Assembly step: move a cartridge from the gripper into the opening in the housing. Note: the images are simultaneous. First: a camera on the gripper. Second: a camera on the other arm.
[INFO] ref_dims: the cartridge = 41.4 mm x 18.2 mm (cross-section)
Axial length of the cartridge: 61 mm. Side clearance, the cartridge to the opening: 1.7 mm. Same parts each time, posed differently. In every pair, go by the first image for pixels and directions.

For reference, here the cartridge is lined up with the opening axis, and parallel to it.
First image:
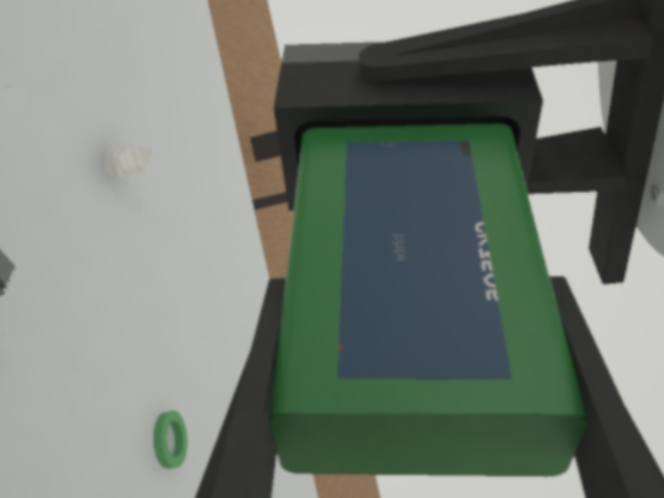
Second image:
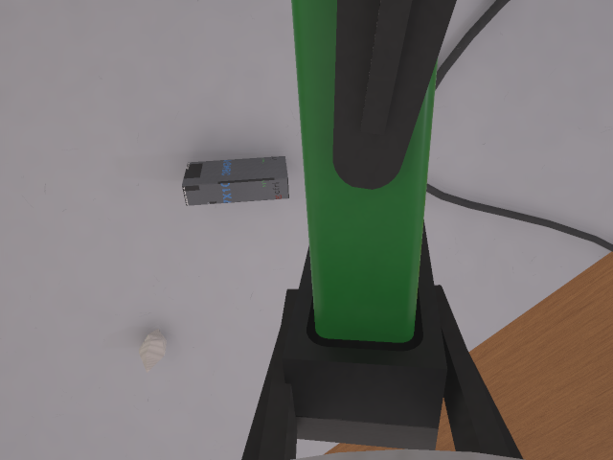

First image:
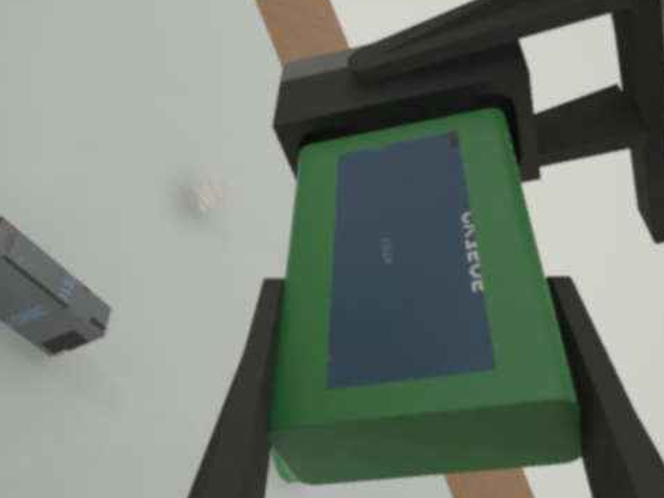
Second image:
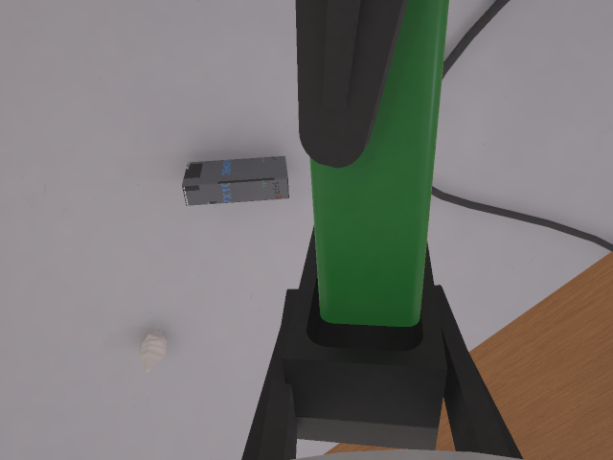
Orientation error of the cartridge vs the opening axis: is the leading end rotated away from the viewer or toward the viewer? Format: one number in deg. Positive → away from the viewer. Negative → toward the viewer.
0
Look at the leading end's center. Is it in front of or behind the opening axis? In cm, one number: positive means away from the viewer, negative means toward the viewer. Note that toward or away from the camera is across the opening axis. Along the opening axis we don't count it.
-0.08
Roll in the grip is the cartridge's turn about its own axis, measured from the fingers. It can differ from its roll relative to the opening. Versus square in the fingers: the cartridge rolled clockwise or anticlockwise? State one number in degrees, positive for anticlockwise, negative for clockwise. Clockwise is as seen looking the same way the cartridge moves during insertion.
13

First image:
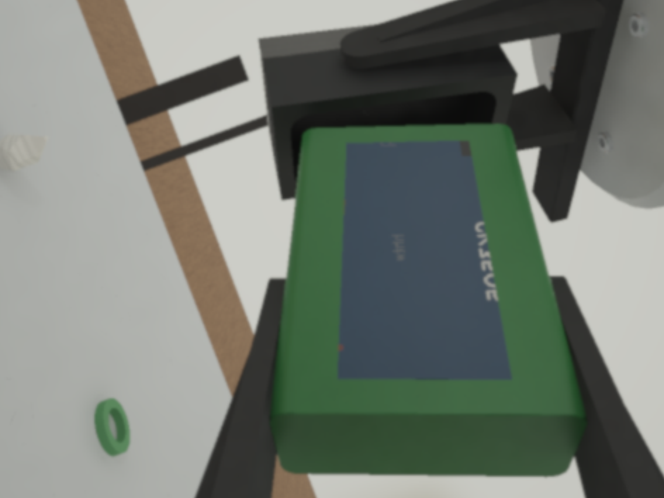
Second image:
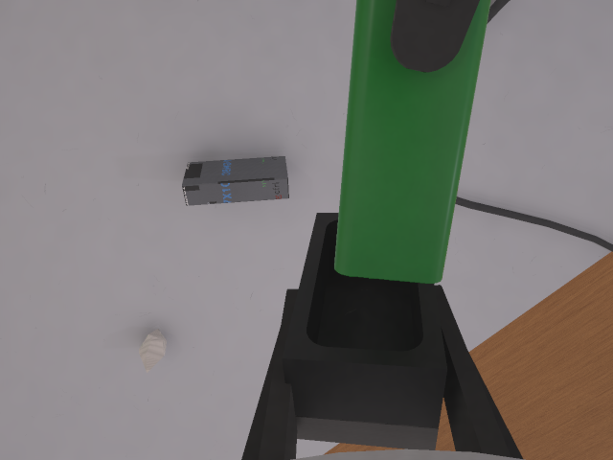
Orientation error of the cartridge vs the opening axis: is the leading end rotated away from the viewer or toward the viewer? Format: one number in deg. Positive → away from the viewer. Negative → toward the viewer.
9
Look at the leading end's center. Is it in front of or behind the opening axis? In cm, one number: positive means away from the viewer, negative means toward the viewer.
-0.29
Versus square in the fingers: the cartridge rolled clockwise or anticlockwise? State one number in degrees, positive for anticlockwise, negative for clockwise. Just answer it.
0
